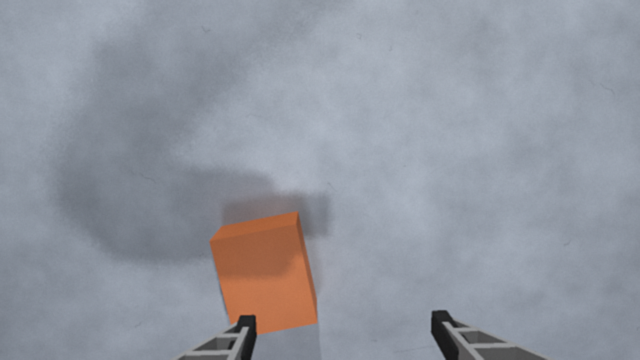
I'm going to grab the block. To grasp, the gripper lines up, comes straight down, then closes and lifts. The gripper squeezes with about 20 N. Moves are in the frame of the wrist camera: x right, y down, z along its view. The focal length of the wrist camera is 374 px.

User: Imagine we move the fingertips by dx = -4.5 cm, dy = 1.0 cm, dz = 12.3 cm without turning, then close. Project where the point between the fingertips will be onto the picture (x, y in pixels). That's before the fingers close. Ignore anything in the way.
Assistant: (268, 269)

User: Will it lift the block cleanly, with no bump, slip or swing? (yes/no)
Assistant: yes
